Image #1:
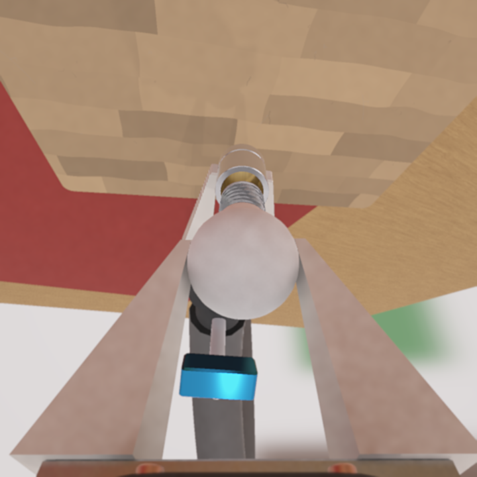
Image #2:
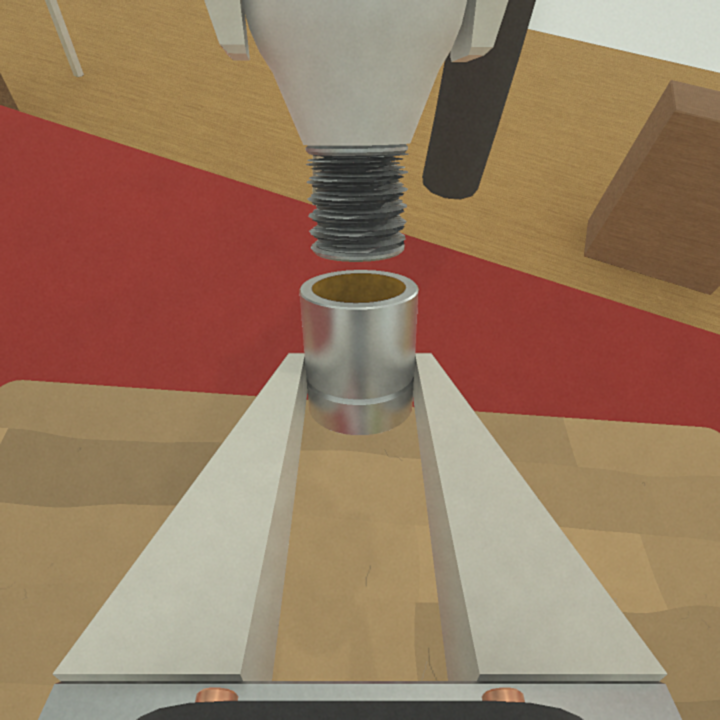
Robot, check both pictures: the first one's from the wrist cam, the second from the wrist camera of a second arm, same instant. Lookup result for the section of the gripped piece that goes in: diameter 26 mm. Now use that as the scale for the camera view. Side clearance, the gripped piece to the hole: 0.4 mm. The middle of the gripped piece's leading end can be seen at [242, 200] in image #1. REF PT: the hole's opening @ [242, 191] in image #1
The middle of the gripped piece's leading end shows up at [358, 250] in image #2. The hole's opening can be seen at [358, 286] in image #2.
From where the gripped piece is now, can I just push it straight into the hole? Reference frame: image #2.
Yes. It's lined up and straight, so guide it straight in.
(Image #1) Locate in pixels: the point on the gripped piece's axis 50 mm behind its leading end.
[242, 253]
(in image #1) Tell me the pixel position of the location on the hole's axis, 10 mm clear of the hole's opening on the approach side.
[242, 199]
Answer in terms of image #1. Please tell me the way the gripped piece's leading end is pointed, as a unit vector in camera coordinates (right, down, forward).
[0.00, -0.59, 0.81]
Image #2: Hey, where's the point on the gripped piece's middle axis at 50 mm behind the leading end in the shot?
[354, 21]
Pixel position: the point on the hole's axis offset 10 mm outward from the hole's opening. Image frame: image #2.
[358, 251]
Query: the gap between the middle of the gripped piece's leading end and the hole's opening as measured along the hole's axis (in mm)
10.3 mm
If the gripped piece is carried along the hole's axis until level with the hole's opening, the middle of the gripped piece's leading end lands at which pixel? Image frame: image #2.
[358, 286]
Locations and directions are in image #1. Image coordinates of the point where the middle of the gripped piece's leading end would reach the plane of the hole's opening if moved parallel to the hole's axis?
[242, 191]
